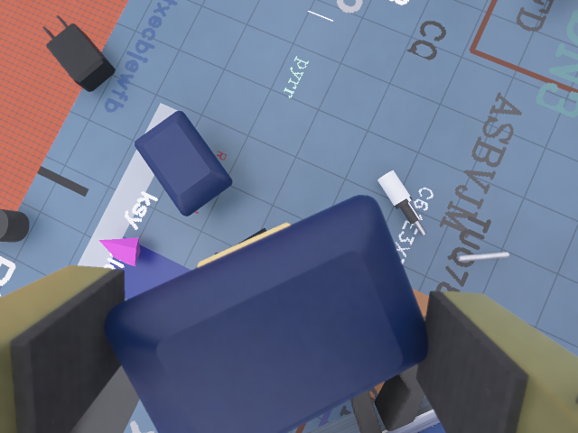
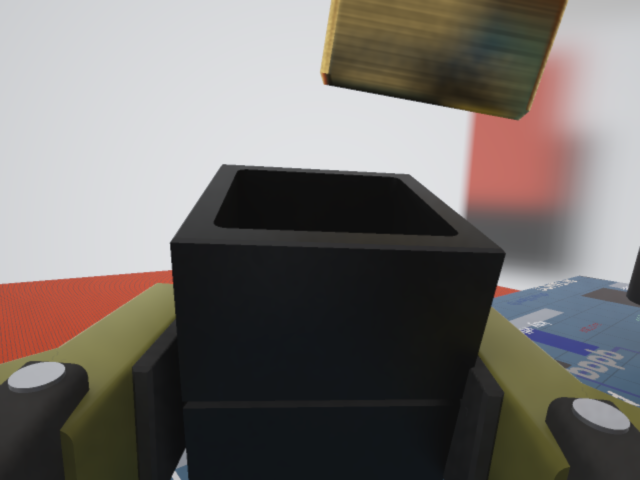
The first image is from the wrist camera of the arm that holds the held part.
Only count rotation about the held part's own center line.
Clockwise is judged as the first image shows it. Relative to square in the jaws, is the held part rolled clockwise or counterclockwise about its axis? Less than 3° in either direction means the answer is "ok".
Counterclockwise

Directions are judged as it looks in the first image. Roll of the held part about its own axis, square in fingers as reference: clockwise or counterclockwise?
Counterclockwise
